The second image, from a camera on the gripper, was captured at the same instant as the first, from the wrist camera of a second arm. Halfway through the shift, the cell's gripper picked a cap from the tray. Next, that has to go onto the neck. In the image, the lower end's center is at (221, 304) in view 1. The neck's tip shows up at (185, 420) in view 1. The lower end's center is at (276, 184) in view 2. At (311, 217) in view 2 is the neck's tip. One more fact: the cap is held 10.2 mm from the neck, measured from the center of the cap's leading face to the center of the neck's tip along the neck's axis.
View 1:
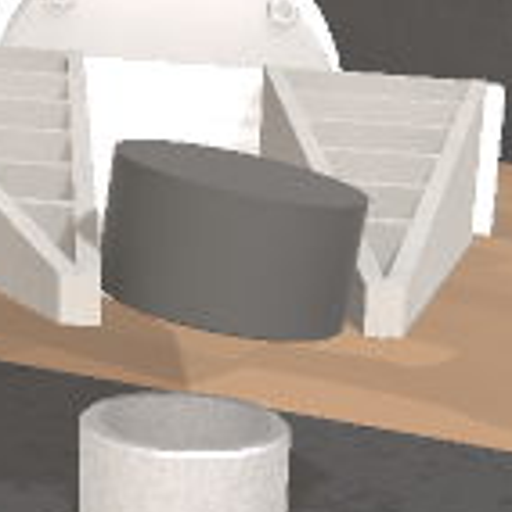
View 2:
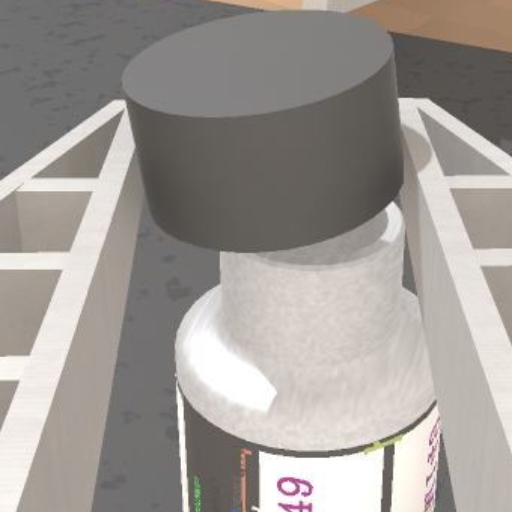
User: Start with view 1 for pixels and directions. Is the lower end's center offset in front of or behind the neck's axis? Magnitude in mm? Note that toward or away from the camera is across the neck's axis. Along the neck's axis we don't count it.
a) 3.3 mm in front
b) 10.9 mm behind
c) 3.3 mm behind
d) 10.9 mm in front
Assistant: b

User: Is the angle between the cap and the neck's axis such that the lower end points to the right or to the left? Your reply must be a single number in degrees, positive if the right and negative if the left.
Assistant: -7
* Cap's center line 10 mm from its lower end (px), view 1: (236, 214)
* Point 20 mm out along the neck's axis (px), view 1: (191, 233)
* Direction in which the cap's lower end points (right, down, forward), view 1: [-0.22, 0.90, 0.38]
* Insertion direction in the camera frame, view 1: [-0.10, 0.90, 0.42]
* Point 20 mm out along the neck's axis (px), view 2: (313, 61)
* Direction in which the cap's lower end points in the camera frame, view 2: [0.13, 0.89, 0.44]
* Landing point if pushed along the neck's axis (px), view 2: (276, 265)
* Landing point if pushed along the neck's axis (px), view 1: (217, 392)
